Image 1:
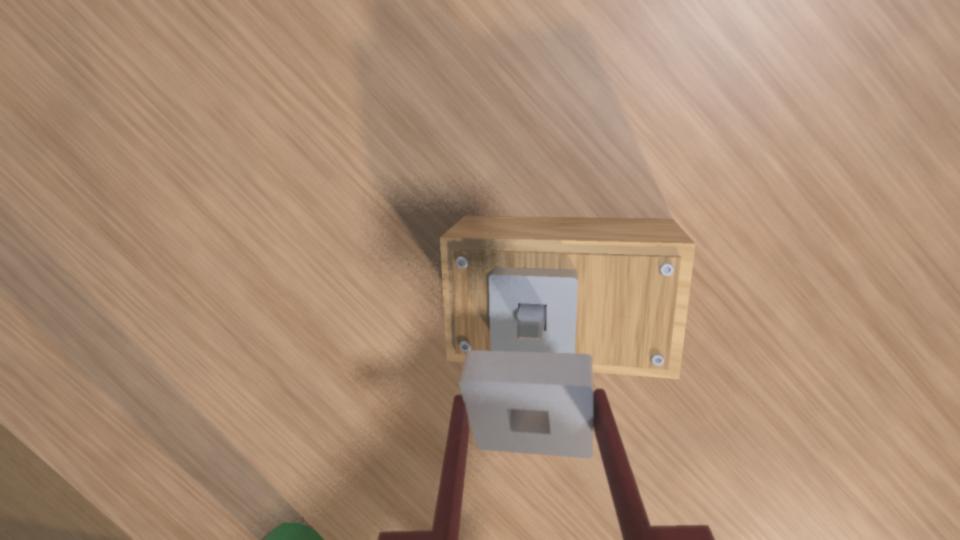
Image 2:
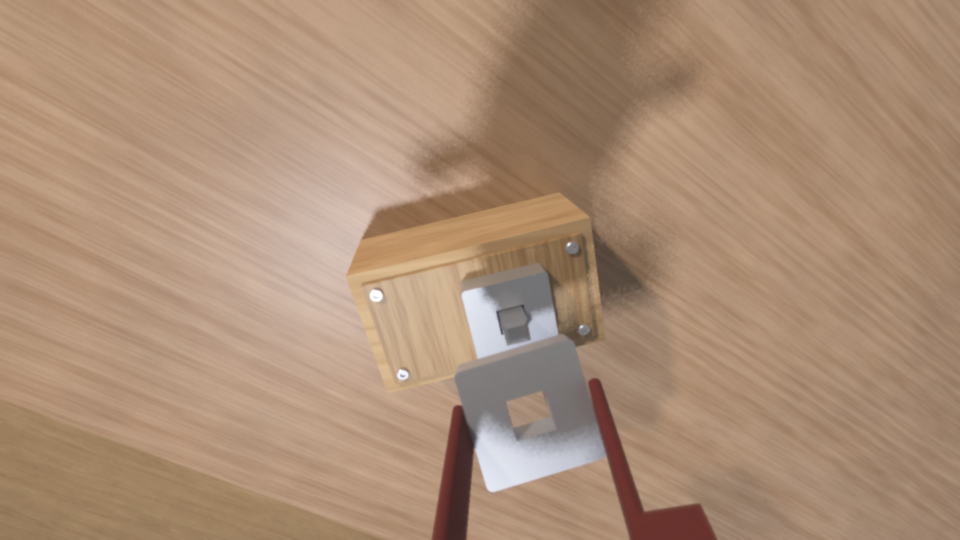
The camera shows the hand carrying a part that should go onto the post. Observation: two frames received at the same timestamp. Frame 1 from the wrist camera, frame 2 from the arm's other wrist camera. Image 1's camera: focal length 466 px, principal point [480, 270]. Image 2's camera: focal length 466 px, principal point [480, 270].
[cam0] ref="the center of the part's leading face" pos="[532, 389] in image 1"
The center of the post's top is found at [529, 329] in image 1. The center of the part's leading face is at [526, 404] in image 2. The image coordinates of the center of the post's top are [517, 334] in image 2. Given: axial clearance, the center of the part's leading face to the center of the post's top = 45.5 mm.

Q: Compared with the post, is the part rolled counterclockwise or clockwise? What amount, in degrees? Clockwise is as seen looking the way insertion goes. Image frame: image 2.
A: counterclockwise, 3 deg

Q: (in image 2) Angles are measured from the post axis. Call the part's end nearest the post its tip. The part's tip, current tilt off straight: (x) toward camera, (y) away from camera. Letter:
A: y

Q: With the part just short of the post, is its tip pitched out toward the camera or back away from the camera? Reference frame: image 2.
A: Back away from the camera
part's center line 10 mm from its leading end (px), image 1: [529, 416]
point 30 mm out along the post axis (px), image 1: [521, 364]
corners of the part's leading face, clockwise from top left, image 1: [465, 349], [592, 353], [592, 426], [483, 419]
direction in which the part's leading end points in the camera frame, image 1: [0.17, -0.64, 0.75]
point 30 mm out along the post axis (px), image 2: [532, 374]
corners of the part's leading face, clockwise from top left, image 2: [454, 365], [565, 332], [597, 442], [487, 476]
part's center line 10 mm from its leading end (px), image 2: [529, 413]
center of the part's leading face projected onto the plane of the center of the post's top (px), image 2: [505, 336]
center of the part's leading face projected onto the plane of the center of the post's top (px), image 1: [542, 331]

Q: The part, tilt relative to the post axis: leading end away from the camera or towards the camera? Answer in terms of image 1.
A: towards

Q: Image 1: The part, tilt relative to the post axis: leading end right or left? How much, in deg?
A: left, 4 deg

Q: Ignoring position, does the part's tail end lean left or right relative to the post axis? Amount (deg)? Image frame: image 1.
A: right, 4 deg
